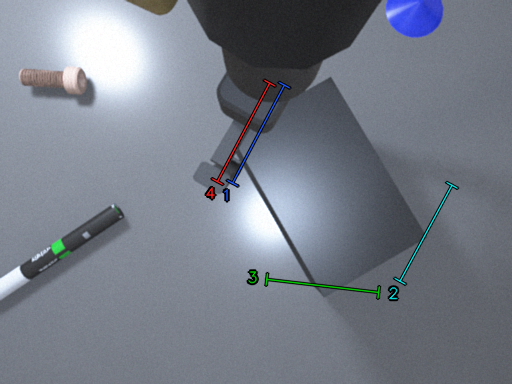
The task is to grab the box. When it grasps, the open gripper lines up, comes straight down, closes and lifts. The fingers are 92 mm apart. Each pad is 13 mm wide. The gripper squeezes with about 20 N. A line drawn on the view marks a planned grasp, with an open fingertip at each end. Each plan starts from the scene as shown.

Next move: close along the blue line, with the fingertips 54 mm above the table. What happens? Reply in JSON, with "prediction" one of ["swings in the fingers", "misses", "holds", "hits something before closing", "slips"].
{"prediction": "slips"}

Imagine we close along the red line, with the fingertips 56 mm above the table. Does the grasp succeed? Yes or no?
No
